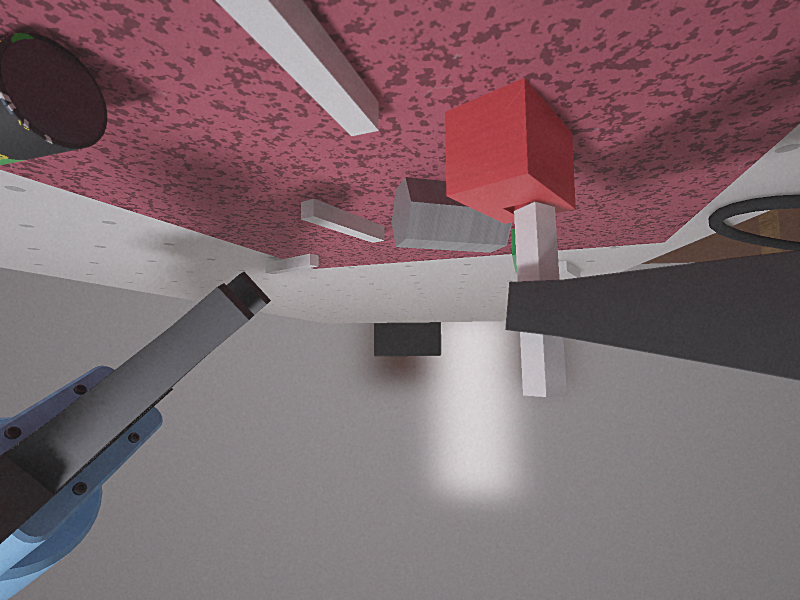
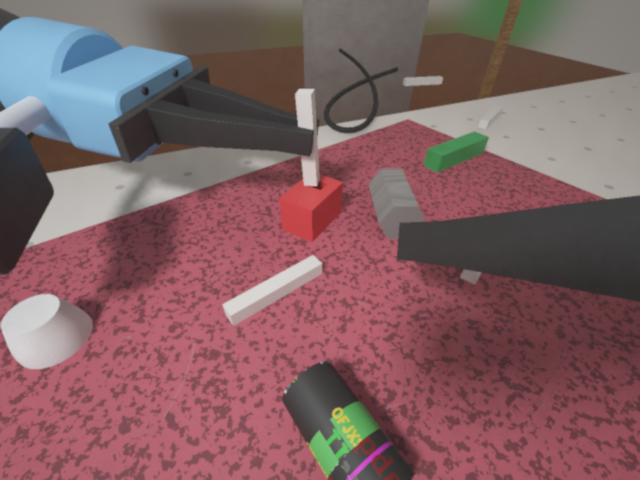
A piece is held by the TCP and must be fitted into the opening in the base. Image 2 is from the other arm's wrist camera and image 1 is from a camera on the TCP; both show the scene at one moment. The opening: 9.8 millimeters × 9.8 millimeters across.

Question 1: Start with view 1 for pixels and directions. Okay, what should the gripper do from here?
Tilt the piece's tail end 3.2° further from the camera, pivoting on its leading end. Twist it 20.2° clockwise, as seen from its tail end. Move the piece 4.1 mm to the left and 2.9 mm further from the camera. Then push it straight in.
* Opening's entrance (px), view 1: [521, 208]
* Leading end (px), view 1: [534, 209]
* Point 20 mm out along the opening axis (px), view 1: [523, 265]
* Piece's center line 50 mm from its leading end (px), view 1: [542, 357]
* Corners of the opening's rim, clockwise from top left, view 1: [502, 208], [529, 202], [540, 209], [514, 214]
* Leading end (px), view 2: [311, 182]
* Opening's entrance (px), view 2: [318, 185]
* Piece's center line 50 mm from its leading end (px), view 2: [306, 112]
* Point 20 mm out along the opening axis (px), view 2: [318, 159]
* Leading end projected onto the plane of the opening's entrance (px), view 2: [311, 183]
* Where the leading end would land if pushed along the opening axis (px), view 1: [534, 204]
